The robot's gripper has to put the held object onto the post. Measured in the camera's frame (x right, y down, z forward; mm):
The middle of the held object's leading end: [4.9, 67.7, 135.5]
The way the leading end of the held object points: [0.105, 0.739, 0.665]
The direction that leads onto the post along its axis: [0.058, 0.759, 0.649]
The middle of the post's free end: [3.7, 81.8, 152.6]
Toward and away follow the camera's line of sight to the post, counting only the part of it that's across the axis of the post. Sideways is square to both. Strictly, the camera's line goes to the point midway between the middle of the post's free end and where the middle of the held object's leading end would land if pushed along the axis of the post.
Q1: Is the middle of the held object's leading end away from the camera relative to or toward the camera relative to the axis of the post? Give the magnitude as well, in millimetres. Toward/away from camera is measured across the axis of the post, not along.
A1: toward, 4 mm

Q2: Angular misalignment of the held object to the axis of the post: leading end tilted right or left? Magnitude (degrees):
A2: right, 3°

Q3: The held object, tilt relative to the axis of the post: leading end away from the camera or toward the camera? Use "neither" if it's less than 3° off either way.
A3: neither

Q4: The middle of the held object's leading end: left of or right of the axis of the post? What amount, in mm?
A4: right, 2 mm
